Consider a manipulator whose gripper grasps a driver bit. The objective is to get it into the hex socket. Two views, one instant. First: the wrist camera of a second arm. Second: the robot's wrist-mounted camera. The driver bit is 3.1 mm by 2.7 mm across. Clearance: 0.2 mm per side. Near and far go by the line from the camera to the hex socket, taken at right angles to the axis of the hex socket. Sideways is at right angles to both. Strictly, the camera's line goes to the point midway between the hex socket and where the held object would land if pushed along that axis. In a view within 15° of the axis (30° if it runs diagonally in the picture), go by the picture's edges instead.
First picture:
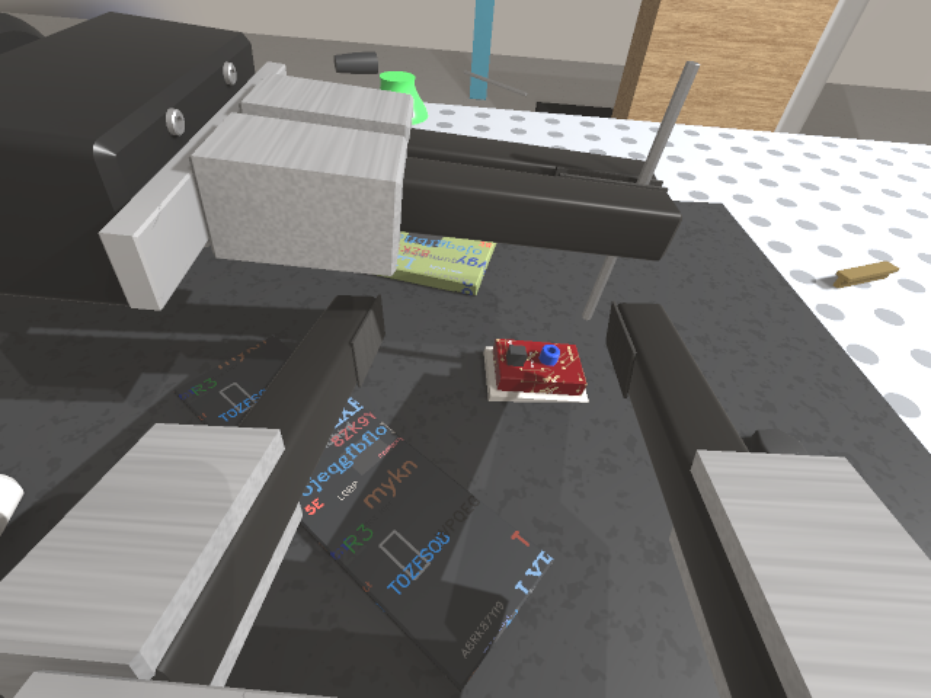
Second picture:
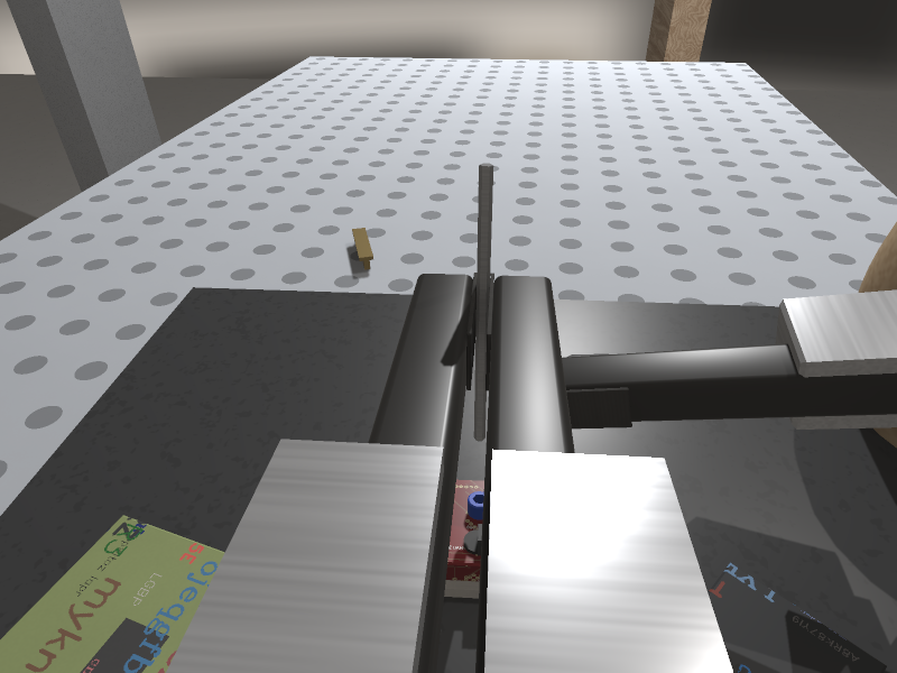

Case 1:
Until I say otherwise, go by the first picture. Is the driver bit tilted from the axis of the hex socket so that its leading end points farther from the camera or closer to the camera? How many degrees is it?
0°
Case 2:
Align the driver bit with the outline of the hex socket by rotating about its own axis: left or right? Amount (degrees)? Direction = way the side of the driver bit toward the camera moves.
Hard to tell from this view: probably between 6° left and 24° right. I'd look again from closer, or from another side.
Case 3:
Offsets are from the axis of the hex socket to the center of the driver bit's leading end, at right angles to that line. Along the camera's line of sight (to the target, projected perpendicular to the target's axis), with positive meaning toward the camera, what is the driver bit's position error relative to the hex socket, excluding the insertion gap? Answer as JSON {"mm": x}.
{"mm": -3.5}
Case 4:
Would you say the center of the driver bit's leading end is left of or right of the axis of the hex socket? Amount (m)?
0.0067 m right
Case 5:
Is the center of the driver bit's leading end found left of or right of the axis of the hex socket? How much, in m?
0.0067 m right
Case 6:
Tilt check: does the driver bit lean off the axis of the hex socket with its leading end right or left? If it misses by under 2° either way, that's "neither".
neither
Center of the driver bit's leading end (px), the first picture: (586, 317)
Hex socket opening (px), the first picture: (551, 349)
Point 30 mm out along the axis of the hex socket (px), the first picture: (577, 280)
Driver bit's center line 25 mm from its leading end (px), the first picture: (612, 253)
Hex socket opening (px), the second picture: (479, 498)
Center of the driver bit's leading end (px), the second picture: (479, 438)
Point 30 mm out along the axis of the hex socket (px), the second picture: (481, 414)
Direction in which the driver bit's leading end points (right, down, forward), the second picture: [0.01, 0.86, 0.52]
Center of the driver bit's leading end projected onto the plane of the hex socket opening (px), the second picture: (478, 479)
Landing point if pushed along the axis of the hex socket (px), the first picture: (572, 350)
